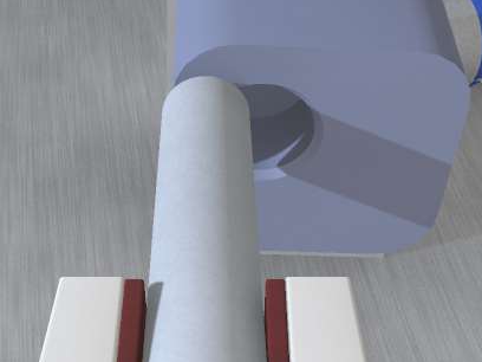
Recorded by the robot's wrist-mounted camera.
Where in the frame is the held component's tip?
(205, 115)

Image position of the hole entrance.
(261, 134)

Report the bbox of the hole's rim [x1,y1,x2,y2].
[207, 90, 315, 174]

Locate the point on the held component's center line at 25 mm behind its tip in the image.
(205, 194)

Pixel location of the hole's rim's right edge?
(315, 133)

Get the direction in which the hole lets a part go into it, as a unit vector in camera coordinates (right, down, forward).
[-0.01, -0.71, 0.71]

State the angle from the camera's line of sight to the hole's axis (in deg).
39.7

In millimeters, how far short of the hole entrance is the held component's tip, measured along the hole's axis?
3.0 mm

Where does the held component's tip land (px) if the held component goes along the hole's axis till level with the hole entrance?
(205, 105)

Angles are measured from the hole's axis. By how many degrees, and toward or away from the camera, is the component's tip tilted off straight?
9.0 degrees, away from the camera.

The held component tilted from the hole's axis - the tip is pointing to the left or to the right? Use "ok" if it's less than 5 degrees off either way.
ok

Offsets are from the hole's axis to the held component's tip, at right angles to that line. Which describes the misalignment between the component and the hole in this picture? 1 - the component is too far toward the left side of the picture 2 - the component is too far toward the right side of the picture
1

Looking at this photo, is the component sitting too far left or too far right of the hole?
It's sitting too far left.

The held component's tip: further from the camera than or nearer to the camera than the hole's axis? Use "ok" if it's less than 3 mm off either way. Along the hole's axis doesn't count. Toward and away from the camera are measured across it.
Nearer

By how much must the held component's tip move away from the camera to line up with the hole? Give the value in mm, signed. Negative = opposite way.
+7.1
